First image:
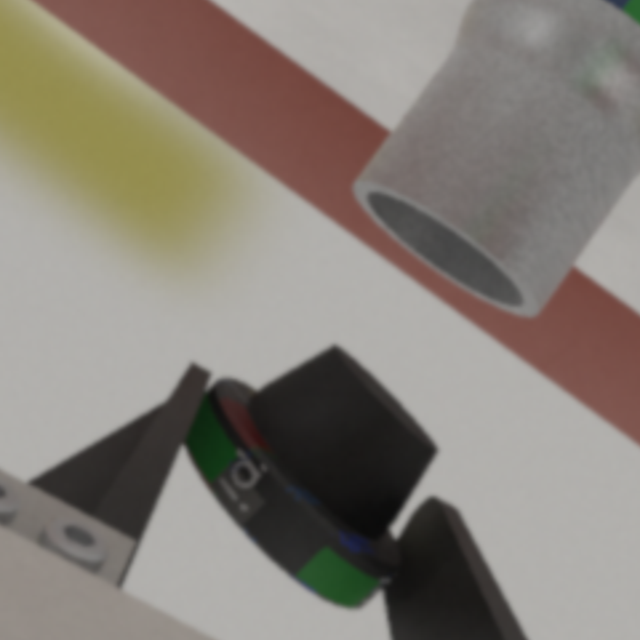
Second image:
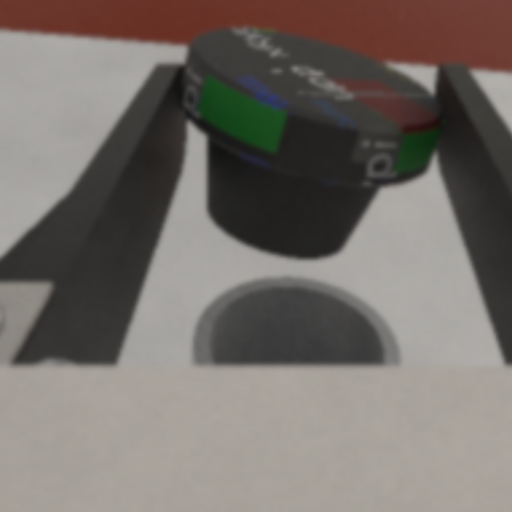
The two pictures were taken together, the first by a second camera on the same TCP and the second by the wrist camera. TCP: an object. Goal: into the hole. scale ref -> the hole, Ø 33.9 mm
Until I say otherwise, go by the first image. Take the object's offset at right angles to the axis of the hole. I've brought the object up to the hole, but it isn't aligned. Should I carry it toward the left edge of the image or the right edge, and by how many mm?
The left edge, 7.0 mm
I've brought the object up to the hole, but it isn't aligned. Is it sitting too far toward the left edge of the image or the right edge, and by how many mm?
The right edge, 7.0 mm
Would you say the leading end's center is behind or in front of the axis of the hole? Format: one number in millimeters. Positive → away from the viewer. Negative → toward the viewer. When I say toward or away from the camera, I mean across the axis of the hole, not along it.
1.2
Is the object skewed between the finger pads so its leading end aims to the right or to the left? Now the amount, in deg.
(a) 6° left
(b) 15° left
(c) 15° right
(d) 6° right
c
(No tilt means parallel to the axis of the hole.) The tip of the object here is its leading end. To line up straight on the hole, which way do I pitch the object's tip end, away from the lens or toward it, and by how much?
Away from the lens, 8°
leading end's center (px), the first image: (386, 397)
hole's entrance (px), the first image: (443, 250)
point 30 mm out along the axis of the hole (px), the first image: (344, 385)
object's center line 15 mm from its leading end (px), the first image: (326, 455)
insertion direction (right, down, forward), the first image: [0.59, -0.80, 0.06]
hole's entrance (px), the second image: (297, 345)
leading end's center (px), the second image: (276, 221)
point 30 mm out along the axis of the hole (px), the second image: (317, 212)
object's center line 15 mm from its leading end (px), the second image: (298, 145)
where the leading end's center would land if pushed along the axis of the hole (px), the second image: (260, 341)
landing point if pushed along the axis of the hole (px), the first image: (474, 274)
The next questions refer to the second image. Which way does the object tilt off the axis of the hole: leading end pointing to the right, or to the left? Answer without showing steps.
left
